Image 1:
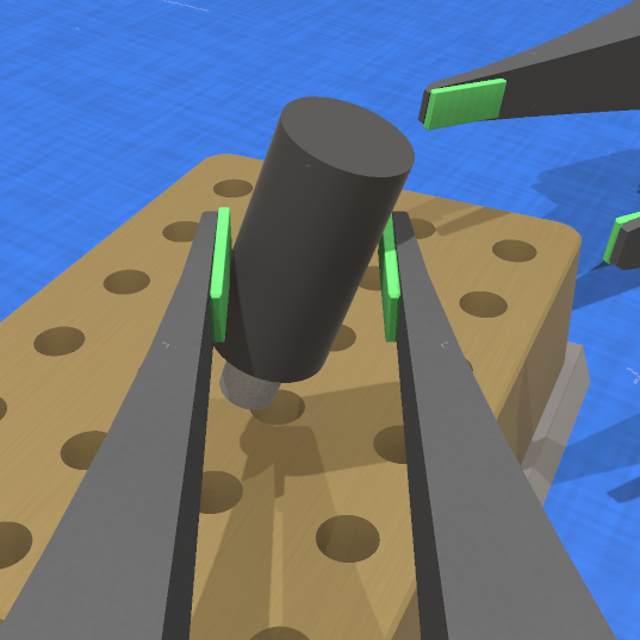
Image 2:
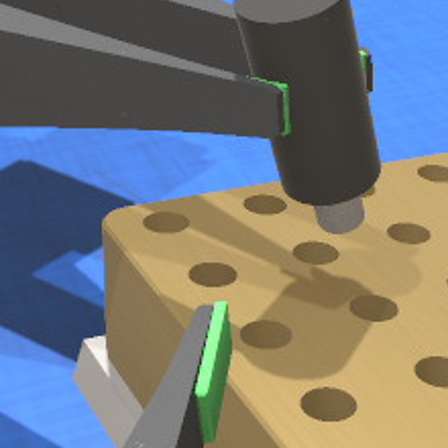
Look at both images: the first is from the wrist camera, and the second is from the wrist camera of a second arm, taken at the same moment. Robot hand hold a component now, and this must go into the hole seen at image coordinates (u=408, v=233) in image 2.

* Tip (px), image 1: (246, 389)
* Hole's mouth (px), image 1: (90, 449)
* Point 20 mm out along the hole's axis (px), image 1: (77, 352)
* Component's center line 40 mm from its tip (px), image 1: (326, 189)
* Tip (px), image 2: (341, 219)
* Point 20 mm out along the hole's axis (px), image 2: (419, 149)
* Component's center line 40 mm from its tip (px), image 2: (300, 40)
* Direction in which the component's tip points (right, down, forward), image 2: [0.13, 0.71, 0.69]
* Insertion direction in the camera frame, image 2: [-0.11, 0.85, 0.52]
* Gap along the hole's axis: 13 mm
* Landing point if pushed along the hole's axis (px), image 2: (336, 277)
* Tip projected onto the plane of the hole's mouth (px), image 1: (249, 453)
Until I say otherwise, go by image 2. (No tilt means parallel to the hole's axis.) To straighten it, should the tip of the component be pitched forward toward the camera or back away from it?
The tip should be pitched forward toward the camera.
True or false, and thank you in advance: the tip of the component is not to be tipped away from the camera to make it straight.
True
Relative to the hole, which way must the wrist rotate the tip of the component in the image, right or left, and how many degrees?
Left, 13.5 degrees
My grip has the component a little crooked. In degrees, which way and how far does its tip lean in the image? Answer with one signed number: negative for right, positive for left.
-13.5°
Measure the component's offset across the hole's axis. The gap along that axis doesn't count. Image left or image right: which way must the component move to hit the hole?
Image right
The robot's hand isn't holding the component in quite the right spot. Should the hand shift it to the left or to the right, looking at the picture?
It should shift it to the right.
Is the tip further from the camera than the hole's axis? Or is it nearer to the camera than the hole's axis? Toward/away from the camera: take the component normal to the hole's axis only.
Nearer
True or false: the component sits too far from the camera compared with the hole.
False
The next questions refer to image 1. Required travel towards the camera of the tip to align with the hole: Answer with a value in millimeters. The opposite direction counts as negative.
-5
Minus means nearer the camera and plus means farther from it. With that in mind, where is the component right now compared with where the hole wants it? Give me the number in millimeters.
-5 mm
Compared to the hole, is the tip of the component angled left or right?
Left.
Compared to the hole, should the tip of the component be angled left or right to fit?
Right.
